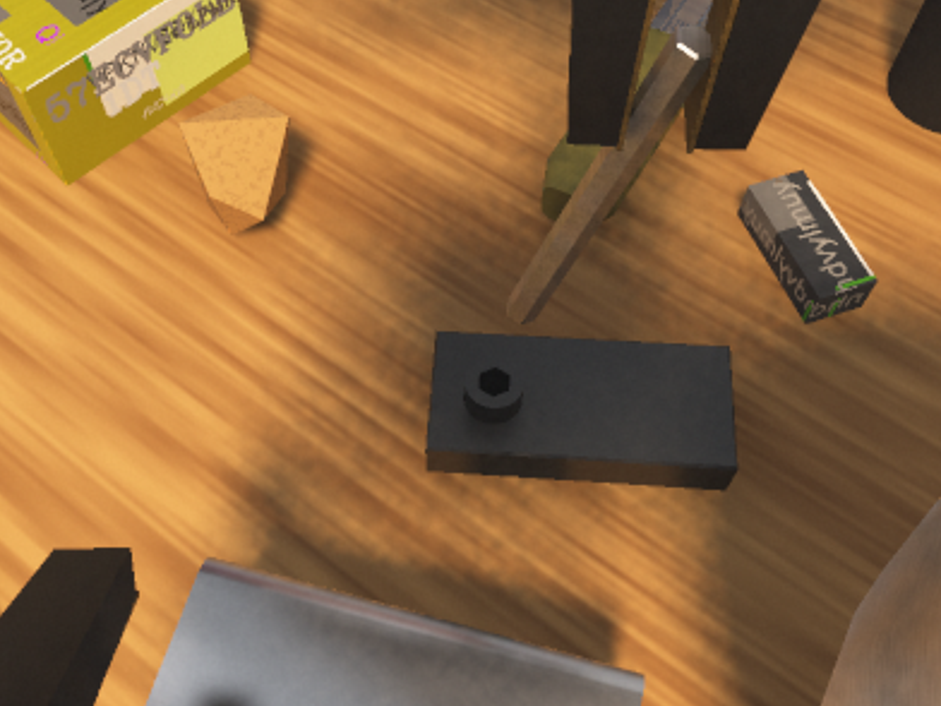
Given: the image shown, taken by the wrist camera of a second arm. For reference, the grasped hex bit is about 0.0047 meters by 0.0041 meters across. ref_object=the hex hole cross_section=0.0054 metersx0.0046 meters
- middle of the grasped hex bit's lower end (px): x=520, y=311
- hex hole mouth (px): x=494, y=381
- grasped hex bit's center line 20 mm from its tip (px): x=576, y=224
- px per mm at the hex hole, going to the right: 6.6
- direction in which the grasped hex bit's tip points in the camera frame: [-0.23, 0.41, 0.89]
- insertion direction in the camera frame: [0.05, 0.45, 0.89]
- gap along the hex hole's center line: 17.3 mm
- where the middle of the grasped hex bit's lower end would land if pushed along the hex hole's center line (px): x=512, y=376

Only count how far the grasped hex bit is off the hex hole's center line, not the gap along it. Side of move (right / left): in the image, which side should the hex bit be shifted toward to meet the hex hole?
Left

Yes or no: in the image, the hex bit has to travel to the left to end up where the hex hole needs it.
Yes

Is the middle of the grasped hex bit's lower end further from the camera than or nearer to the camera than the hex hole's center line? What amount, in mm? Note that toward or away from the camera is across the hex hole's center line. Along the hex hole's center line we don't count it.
1.3 mm further

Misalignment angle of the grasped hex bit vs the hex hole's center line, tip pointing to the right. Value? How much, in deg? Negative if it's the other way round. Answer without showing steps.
-16

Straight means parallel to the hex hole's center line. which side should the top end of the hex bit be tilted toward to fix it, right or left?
left
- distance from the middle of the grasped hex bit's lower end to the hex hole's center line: 3.0 mm
